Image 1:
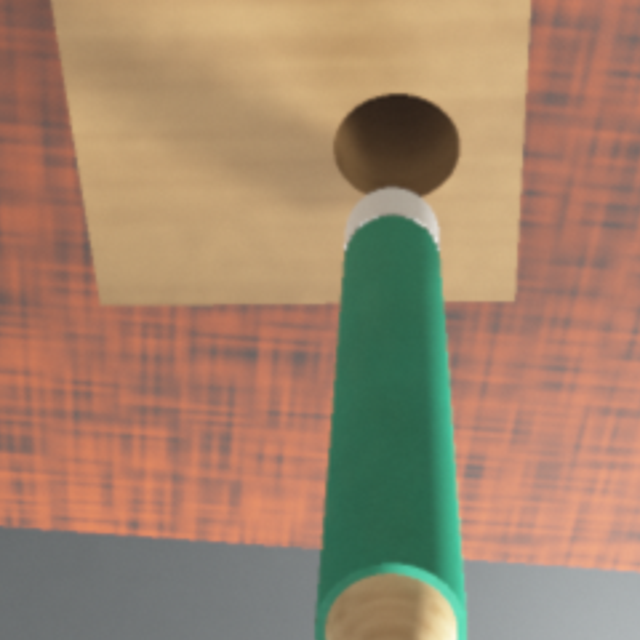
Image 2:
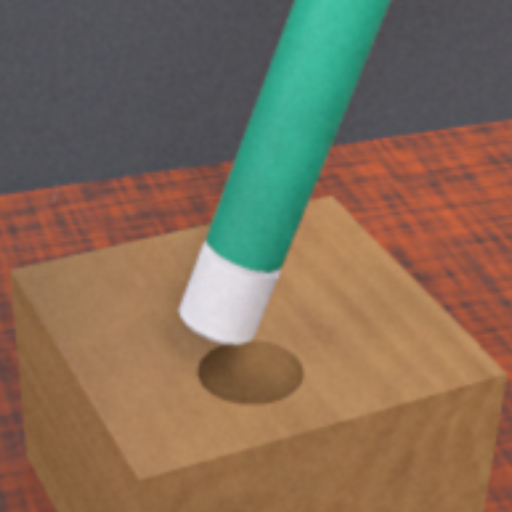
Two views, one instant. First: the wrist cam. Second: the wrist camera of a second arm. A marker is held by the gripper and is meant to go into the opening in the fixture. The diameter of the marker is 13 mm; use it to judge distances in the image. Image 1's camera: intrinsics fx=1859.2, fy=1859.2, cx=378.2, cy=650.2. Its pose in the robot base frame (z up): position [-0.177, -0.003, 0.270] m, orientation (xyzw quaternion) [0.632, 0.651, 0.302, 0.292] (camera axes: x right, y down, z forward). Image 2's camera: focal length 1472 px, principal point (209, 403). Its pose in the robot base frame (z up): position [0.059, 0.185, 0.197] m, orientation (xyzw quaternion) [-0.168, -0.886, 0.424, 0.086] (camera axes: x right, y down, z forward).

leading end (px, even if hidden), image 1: (392, 232)
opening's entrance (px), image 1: (396, 148)
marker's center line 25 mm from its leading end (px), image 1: (391, 288)
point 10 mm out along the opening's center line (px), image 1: (397, 191)
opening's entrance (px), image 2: (250, 371)
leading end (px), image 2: (215, 326)
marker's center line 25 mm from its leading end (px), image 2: (268, 190)
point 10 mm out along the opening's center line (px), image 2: (252, 323)
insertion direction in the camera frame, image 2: [-0.01, 0.78, 0.63]
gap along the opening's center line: 10.7 mm
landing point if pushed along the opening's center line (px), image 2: (214, 378)
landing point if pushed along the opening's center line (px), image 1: (391, 186)
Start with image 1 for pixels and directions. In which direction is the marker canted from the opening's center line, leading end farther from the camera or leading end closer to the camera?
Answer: farther
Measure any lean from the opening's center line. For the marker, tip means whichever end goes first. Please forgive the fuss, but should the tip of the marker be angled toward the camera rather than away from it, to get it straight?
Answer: Yes
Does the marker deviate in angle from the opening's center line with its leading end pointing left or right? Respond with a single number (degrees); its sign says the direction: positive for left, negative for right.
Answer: 0
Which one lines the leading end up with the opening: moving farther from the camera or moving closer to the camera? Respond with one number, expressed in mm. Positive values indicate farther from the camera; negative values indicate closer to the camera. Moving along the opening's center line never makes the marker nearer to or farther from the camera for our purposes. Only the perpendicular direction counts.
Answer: -6.3
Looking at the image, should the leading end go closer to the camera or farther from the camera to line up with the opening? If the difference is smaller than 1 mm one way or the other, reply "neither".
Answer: closer
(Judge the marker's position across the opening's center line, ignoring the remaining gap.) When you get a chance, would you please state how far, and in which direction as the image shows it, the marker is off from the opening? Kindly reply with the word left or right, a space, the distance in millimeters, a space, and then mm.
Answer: left 0.8 mm
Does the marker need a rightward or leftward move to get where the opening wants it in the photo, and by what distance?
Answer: Rightward, 0.8 mm
